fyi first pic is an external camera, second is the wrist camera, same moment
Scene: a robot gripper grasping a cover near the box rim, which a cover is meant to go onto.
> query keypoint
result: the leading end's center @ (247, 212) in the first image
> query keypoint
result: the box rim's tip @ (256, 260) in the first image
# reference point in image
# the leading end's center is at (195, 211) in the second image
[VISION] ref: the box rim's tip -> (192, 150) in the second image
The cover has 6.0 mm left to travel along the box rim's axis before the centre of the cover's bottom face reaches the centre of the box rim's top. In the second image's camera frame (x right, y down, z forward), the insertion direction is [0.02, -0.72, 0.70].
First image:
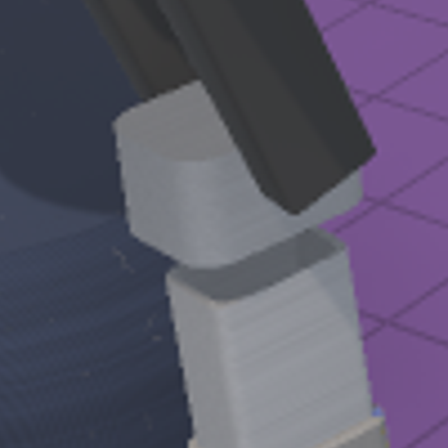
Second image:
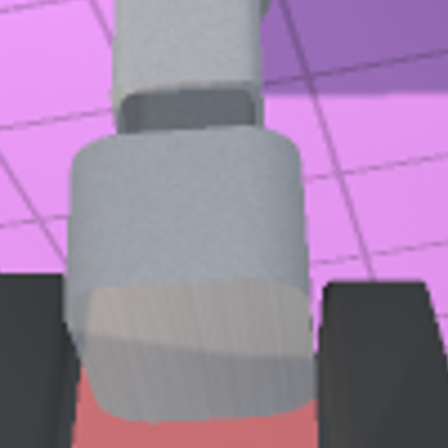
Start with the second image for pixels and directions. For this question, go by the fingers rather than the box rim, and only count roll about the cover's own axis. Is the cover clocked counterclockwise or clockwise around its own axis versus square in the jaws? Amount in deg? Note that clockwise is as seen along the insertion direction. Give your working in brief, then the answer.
Across its leading end, its midline runs from (86, 218) to (304, 203)
Square in the fingers, that would run from (85, 211) to (304, 210)
So it's rolled about 6° counterclockwise
Answer: 6 degrees counterclockwise
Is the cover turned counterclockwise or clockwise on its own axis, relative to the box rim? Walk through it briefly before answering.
Across its leading end, its midline runs from (86, 218) to (304, 203)
Matched to the box rim, that would run from (86, 215) to (304, 206)
So it's rolled about 3° counterclockwise
Answer: Counterclockwise
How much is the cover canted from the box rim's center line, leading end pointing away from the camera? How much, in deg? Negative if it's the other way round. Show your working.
If it were straight, the cover would be seen about 56° from end-on
It's seen about 58° from end-on
Its rear end leans 58 - 56 = 2° away from the camera, so its leading end points towards the camera
Answer: -2
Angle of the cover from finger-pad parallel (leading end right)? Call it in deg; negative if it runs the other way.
-2
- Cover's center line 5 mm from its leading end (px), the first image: (241, 172)
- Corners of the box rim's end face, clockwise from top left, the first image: (159, 274), (293, 211), (352, 246), (217, 312)
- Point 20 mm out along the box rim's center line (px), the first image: (228, 100)
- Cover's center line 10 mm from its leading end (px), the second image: (196, 323)
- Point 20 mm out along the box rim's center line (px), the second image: (192, 368)
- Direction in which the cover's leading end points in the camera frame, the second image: [0.01, -0.74, 0.67]
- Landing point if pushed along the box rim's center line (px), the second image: (195, 151)
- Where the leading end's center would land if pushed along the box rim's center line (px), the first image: (255, 259)
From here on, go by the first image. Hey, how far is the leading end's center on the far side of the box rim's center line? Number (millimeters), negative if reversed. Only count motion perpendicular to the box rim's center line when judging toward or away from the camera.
0.2
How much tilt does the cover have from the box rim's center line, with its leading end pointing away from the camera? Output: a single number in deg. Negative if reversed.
-1
